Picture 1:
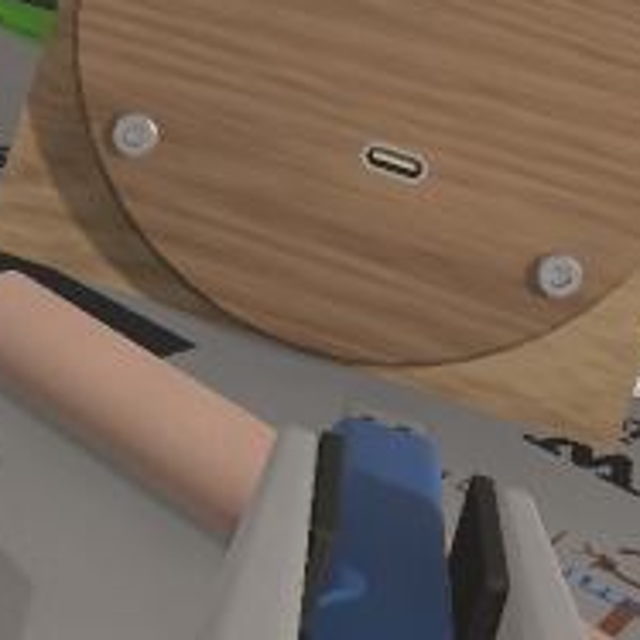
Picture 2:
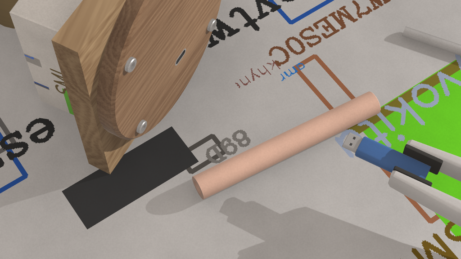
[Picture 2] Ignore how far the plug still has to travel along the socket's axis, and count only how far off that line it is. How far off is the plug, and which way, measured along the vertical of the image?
3 mm toward the bottom
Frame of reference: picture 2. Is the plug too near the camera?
No
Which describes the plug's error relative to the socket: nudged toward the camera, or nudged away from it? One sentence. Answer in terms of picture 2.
It's nudged away from the camera.
